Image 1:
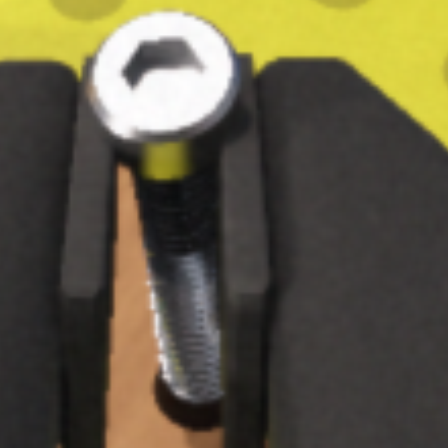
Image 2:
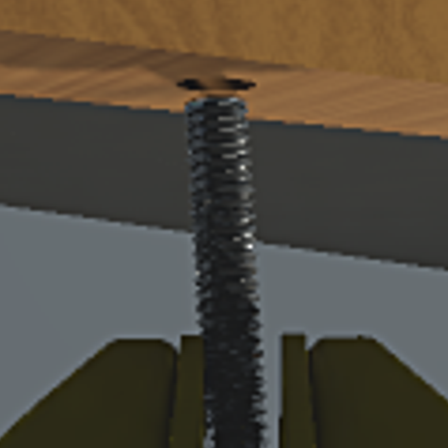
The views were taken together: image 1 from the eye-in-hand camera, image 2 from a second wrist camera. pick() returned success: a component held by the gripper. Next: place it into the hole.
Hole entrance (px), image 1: [202, 385]
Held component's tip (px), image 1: [203, 366]
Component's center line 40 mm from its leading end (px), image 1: [165, 91]
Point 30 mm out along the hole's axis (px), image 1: [210, 148]
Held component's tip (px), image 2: [215, 102]
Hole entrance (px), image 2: [215, 85]
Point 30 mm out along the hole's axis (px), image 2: [211, 415]
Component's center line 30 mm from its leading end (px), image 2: [235, 429]
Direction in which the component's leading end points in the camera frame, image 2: [-0.10, -0.95, 0.30]
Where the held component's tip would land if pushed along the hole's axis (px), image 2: [215, 86]
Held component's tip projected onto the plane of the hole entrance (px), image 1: [202, 376]
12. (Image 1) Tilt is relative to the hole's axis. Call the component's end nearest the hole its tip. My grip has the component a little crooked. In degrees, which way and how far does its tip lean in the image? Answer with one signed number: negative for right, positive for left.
-4°
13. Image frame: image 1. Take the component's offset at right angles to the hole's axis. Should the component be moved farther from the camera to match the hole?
No
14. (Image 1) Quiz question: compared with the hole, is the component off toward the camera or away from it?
Away from it
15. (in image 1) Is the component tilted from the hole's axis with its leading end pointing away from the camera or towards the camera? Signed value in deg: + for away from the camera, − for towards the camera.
+7
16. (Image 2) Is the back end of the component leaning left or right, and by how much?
Right, 4°
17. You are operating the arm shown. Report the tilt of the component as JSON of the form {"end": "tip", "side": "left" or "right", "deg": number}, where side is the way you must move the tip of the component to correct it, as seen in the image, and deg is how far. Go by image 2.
{"end": "tip", "side": "right", "deg": 4}
